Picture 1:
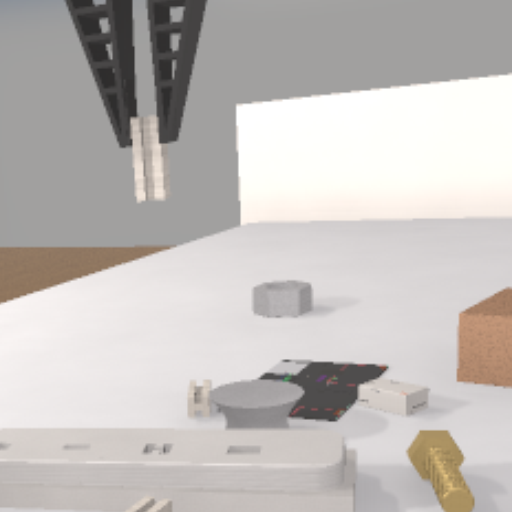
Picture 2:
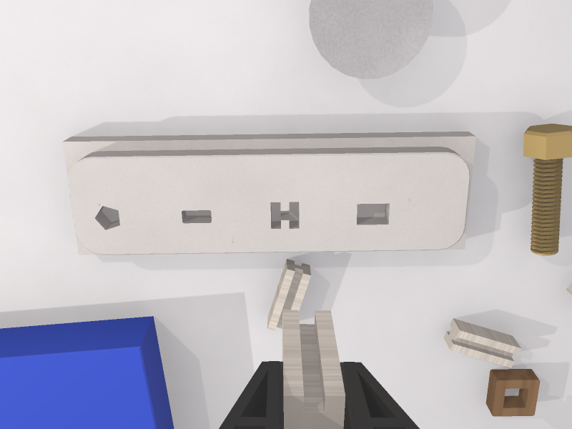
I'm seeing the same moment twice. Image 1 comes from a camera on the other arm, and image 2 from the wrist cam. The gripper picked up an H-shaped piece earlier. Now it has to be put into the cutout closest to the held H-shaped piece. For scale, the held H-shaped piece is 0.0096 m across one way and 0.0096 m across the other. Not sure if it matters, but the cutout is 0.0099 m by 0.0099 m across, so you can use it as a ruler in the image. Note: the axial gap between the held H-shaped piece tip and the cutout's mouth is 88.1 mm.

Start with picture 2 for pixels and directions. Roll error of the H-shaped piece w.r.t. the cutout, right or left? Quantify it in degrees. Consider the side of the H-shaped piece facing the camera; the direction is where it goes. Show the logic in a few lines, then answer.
Across its tip, its midline runs from (282, 330) to (329, 331)
Matched to the cutout, that would run from (282, 331) to (329, 330)
So it's rolled about 2° right
Answer: 2° right
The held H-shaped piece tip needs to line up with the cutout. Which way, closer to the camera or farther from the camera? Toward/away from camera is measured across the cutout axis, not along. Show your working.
Picture 2: tip at (306, 331), cutout at (284, 215)
Picture 1: tip at (153, 198), cutout at (157, 448)
Let g be the gap along the axis, d the offset away from picture 2's camera, and s the offset to the right in picture 2
s ≈ 3.8 mm
In picture 2 it looks 23.4 mm out along the axis: 0.33 g + 0.94 d - 0.03 s = 23.4
In picture 1 it looks 84.6 mm out along the axis: 0.94 g - 0.34 d - 0.07 s = 84.6
Solving: g = 88.1 mm, d = -5.9 mm
Answer: Farther
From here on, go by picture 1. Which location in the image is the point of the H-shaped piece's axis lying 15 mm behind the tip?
(150, 153)
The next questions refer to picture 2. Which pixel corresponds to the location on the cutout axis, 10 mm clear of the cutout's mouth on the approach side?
(285, 225)
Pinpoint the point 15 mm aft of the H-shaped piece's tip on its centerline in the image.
(309, 375)
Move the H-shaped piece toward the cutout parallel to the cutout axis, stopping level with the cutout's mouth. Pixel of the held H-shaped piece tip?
(295, 197)
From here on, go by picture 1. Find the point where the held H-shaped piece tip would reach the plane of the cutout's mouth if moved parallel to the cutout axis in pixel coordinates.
(171, 442)
